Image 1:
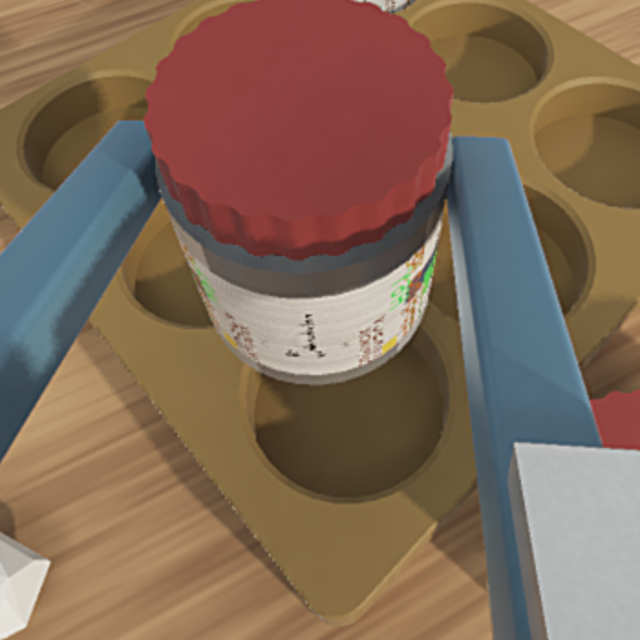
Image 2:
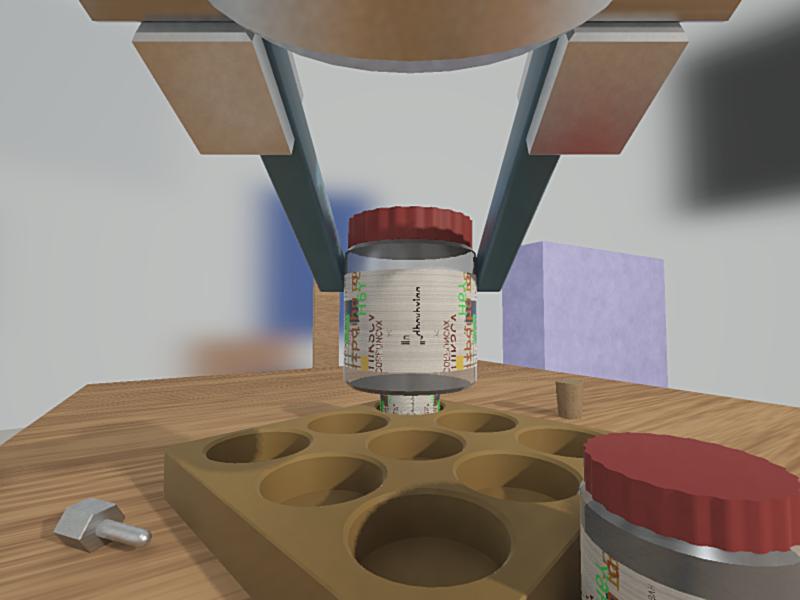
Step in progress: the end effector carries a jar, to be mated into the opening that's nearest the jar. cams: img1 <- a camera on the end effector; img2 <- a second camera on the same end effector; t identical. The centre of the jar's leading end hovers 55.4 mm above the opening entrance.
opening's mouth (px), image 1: [347, 386]
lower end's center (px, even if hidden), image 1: [318, 279]
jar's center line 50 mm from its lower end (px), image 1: [305, 157]
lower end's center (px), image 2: [410, 382]
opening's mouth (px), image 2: [428, 526]
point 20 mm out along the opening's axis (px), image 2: [428, 475]
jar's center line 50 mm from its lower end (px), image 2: [410, 266]
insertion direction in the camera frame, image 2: [0.00, 1.00, -0.05]
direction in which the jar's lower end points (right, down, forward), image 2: [0.00, 1.00, -0.05]
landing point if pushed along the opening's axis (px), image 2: [410, 516]
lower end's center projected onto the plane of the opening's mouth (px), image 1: [326, 361]
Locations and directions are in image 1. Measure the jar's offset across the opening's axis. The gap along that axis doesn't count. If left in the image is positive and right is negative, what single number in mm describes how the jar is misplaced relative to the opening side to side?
+6 mm
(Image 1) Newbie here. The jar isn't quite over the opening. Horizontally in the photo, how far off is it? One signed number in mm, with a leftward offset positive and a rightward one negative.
+6 mm
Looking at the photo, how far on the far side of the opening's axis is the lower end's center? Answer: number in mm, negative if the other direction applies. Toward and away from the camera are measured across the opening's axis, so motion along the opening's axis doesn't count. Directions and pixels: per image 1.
8
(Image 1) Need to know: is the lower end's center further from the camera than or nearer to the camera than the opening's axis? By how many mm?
further, 8 mm
